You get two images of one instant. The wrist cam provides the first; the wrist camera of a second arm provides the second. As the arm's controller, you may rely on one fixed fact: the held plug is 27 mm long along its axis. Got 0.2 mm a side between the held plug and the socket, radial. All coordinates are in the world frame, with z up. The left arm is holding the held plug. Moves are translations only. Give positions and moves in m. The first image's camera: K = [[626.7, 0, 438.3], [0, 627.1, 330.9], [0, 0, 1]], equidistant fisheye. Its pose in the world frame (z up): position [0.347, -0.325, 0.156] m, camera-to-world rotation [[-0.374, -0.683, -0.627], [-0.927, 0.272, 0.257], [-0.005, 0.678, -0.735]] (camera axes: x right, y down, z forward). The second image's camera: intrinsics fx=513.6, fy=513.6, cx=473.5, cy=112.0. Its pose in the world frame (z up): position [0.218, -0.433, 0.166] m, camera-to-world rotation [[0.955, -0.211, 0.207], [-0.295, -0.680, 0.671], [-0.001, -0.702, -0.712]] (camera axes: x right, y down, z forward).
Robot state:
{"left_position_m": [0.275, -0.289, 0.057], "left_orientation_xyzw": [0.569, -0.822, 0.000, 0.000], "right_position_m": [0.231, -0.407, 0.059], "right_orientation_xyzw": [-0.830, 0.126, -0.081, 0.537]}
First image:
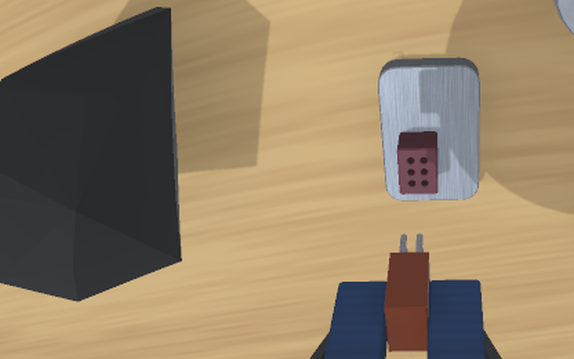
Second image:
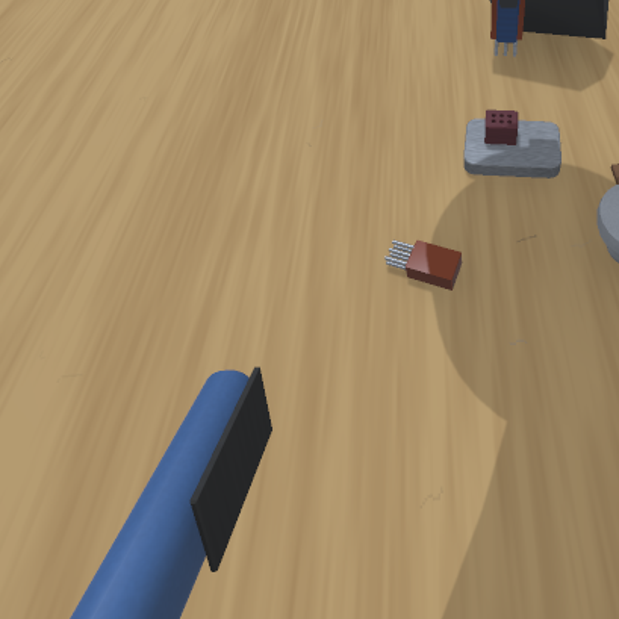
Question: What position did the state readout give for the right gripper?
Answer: [0.231, -0.407, 0.059]
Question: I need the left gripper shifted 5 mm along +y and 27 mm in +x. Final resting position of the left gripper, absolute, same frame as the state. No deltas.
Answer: [0.302, -0.284, 0.057]
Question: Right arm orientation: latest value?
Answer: [-0.830, 0.126, -0.081, 0.537]
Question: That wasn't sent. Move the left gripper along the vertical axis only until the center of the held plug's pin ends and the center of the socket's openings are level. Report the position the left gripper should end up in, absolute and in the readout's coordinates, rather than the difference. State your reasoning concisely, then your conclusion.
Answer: Now at [0.275, -0.289, 0.057]
Move by [0.000, 0.000, -0.036]
x: 0.275 + 0.000 = 0.275
y: -0.289 + 0.000 = -0.289
z: 0.057 - 0.036 = 0.021
Final answer: [0.275, -0.289, 0.021]
